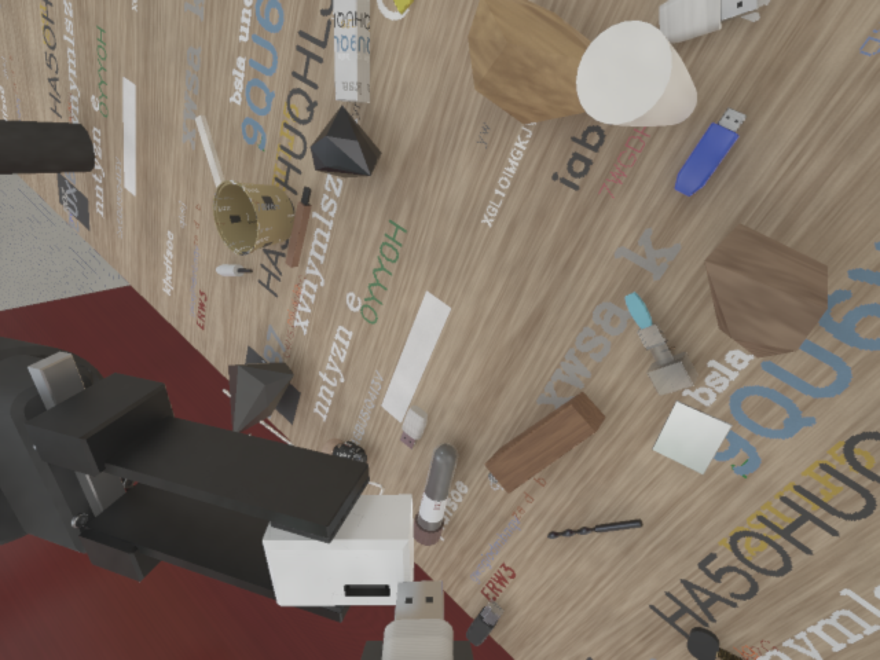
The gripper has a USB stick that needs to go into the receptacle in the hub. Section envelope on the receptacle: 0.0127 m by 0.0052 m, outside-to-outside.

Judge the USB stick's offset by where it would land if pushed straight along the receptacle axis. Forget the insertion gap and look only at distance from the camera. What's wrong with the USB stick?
Too close to the camera.
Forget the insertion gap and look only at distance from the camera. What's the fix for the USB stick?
Move it away from the camera.
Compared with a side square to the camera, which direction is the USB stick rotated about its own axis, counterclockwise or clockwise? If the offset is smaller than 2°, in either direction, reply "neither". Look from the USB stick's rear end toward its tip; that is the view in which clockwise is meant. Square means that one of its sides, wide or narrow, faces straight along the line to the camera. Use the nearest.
Counterclockwise
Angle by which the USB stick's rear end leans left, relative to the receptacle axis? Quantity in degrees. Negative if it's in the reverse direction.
0
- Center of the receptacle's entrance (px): [367, 590]
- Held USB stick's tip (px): [420, 586]
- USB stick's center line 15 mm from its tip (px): [418, 642]
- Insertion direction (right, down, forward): [0.00, -0.44, 0.90]
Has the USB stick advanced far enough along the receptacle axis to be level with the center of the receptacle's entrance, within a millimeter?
Yes
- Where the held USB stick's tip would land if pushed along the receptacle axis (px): [420, 584]
